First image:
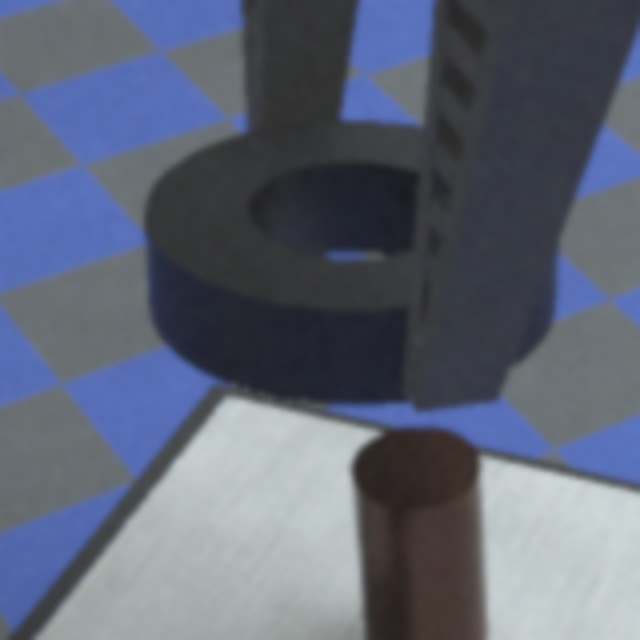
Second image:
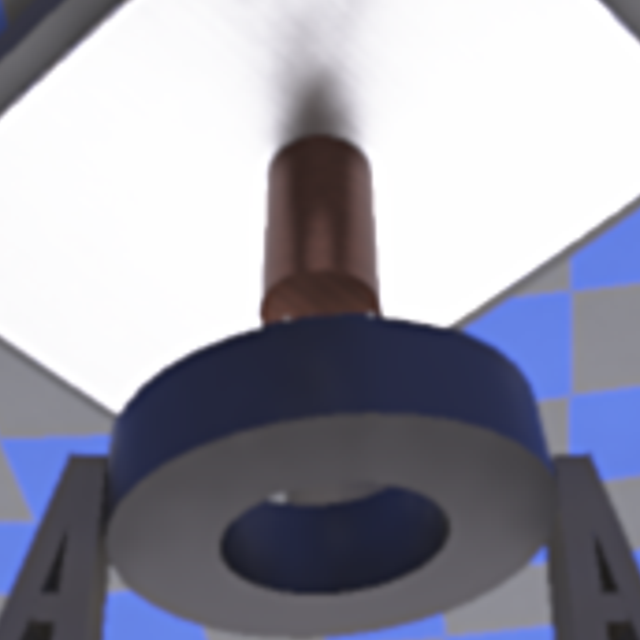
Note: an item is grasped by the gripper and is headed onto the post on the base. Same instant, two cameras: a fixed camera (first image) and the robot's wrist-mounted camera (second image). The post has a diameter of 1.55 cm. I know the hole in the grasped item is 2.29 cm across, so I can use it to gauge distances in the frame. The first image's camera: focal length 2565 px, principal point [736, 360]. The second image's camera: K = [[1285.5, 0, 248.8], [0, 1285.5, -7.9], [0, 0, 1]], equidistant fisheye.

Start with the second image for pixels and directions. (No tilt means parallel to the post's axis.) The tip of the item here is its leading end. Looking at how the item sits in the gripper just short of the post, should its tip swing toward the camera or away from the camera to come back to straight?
Its tip should swing 6° away from the camera.

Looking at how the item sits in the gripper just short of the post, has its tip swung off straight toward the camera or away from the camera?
Its tip has swung 6° toward the camera.

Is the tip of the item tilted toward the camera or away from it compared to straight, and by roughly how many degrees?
Toward the camera, 6°

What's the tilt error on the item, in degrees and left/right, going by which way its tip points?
5° left

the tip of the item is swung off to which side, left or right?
left

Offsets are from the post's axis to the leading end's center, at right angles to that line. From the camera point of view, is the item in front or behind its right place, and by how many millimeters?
In front, 5.7 mm

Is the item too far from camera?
No

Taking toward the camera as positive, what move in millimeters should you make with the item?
-5.7 mm
